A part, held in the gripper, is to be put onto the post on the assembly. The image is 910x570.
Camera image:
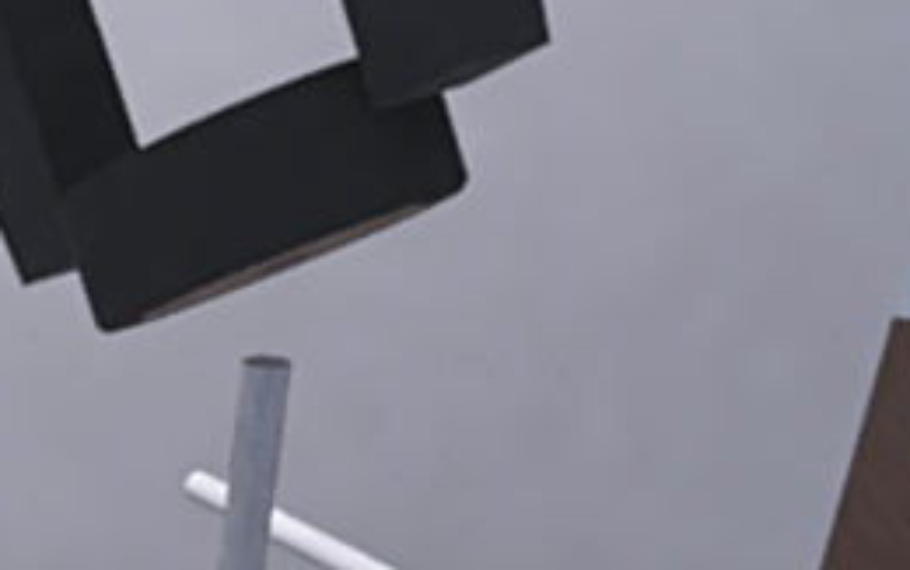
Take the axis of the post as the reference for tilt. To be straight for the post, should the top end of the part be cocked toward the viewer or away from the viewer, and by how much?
Toward the viewer, 15°

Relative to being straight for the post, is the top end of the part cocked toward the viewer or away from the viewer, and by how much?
Away from the viewer, 15°

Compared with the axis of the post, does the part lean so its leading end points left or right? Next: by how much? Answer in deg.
Right, 25°

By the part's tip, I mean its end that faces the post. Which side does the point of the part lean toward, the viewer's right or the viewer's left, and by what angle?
The viewer's right, 25°

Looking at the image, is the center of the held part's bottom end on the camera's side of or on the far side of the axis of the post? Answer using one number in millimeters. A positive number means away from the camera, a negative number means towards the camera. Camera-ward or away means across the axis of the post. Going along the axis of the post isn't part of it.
-1

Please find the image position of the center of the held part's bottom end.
(279, 264)

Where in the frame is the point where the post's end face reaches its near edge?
(266, 368)

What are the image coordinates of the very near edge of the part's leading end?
(258, 262)

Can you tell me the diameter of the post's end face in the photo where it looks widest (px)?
50 px

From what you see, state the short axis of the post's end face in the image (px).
13 px

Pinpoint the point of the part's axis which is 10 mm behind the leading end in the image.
(248, 168)

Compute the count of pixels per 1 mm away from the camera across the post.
2.5

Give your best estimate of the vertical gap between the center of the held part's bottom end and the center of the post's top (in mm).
10 mm

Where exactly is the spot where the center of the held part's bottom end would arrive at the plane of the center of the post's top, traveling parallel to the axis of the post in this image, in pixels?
(266, 365)
